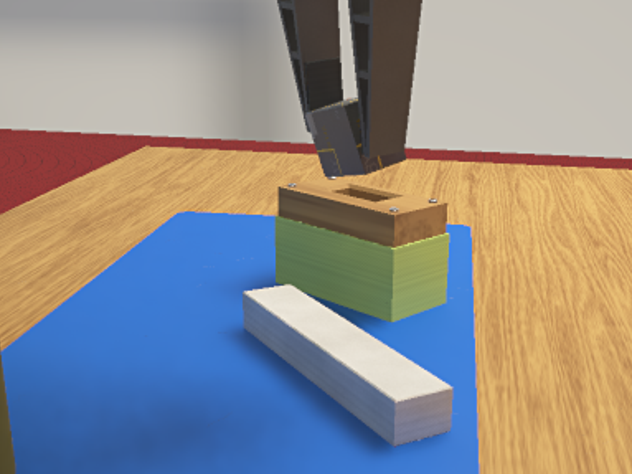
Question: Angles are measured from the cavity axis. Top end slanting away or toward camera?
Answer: away
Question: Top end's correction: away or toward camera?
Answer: toward
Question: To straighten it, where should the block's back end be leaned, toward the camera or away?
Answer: It should be leaned toward the camera.
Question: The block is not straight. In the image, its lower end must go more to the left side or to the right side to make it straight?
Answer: left
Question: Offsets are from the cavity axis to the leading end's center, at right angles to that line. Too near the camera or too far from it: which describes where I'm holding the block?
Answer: Too near the camera.
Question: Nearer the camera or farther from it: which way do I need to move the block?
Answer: Farther from it.
